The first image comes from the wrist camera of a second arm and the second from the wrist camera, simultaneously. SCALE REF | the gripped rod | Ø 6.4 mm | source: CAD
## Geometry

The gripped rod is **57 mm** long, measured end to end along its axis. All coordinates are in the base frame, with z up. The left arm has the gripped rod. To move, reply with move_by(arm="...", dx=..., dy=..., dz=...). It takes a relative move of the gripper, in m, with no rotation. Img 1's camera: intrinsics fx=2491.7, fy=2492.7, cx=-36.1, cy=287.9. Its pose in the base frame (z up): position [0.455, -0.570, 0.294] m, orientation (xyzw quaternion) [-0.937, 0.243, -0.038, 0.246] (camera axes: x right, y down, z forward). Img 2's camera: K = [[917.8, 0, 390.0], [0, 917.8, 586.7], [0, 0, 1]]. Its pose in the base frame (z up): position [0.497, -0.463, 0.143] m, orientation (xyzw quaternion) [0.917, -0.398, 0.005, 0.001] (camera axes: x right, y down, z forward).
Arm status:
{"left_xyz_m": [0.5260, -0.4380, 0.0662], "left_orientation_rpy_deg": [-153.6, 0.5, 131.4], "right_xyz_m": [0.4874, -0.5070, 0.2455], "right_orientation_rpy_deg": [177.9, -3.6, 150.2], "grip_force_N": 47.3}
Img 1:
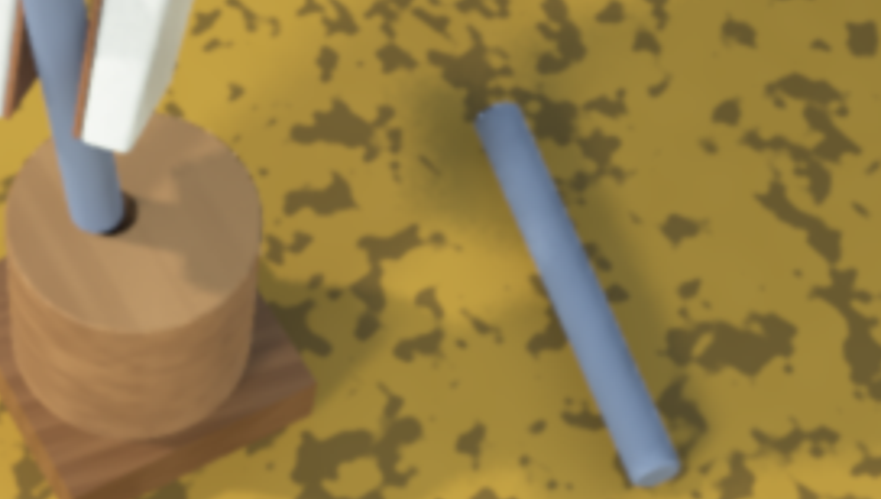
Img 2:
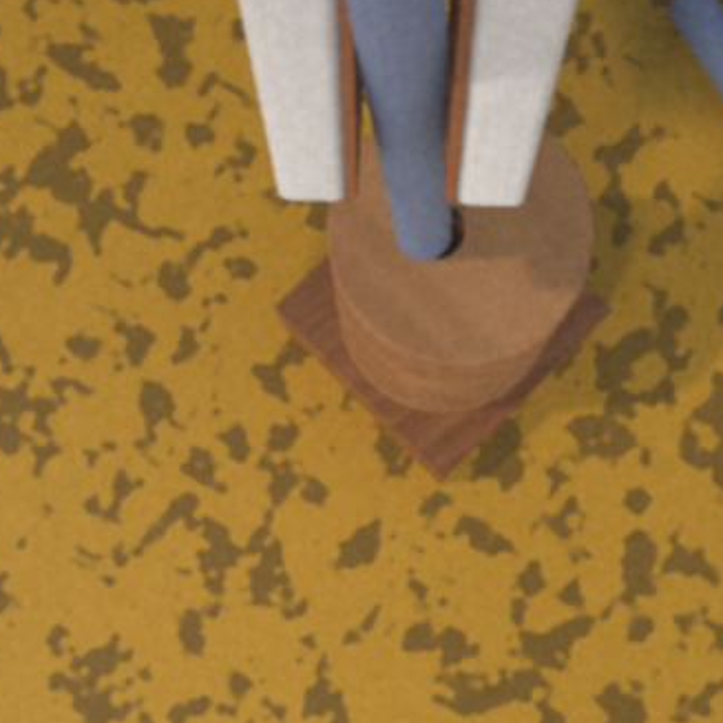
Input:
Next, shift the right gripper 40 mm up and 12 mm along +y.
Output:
move_by(arm="right", dx=0.0000, dy=0.0120, dz=0.0400)
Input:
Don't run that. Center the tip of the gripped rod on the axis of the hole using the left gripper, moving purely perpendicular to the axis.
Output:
move_by(arm="left", dx=0.0014, dy=-0.0007, dz=0.0000)
